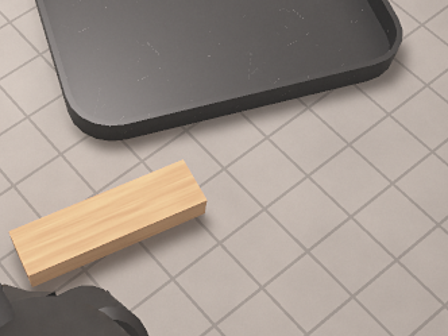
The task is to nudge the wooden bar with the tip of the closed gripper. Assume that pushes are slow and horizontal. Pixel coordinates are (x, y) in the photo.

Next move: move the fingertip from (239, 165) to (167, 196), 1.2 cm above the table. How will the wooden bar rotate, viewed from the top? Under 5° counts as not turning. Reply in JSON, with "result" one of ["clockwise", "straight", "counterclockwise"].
{"result": "straight"}
